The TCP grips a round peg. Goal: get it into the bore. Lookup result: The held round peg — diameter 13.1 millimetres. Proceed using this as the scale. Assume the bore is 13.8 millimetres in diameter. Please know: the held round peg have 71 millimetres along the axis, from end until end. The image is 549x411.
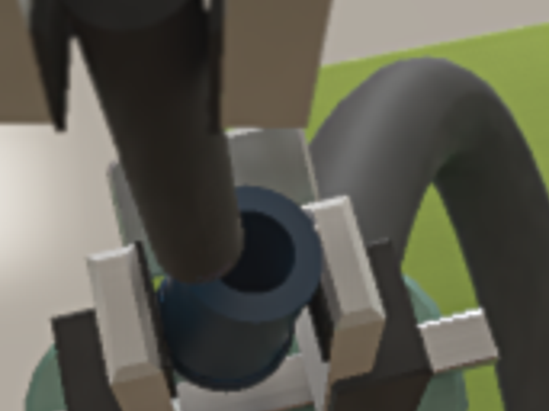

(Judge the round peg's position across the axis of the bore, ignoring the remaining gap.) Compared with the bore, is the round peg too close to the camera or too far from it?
Too close

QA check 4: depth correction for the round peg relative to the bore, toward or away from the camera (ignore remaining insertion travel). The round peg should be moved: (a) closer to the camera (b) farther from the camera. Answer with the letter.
b

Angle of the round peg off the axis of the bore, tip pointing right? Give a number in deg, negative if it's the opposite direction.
10

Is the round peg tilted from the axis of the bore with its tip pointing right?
Yes

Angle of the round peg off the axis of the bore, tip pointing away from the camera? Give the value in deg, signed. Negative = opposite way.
7

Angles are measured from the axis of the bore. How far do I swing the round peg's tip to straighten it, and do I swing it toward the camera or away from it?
7°, toward the camera
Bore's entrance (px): (251, 251)
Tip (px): (197, 240)
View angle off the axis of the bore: 25 degrees
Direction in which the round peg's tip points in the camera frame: [0.07, 0.42, 0.91]
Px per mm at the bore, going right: 6.6
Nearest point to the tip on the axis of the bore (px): (260, 228)
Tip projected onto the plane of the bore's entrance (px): (190, 264)
